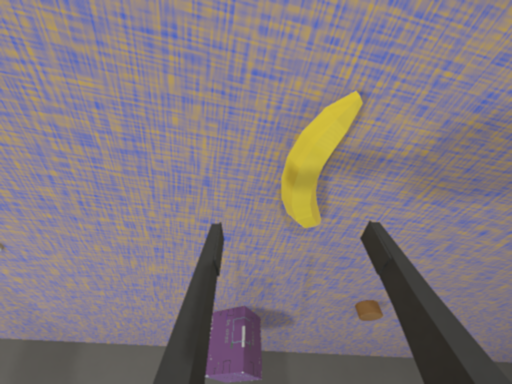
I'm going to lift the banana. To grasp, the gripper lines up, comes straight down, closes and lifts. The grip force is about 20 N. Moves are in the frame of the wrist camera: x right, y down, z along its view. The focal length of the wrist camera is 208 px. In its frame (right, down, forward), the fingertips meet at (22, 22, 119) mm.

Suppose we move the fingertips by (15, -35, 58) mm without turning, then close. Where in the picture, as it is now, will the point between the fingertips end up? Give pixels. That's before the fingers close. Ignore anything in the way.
(299, 176)

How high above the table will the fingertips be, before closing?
9 mm

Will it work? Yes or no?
Yes
